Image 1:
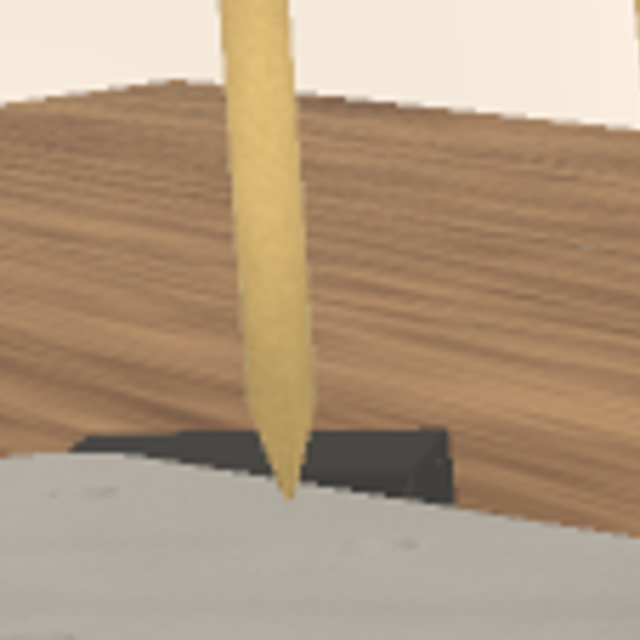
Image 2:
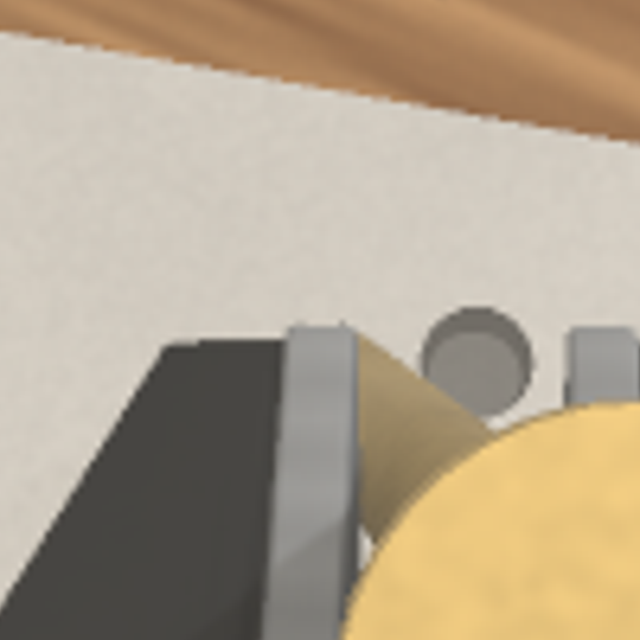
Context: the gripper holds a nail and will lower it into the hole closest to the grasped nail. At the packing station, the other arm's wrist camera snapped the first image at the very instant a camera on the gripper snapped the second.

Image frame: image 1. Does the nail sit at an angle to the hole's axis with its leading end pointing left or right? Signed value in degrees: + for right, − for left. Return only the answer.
-2

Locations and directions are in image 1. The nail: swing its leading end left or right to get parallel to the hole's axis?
right

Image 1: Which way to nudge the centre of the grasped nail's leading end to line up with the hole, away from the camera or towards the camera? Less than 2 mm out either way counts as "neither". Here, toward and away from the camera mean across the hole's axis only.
towards

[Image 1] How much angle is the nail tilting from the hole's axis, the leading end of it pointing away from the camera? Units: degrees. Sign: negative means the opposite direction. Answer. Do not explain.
9

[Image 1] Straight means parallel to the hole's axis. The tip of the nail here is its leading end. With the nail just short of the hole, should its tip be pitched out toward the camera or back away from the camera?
Out toward the camera
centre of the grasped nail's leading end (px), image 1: (288, 498)
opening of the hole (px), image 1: (378, 546)
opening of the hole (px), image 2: (476, 363)
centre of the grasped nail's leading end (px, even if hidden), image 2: (326, 372)
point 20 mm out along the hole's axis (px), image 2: (479, 347)
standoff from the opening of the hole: 3.1 mm
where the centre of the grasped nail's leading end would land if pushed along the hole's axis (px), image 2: (329, 374)
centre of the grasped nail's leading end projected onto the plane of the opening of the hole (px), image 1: (293, 539)
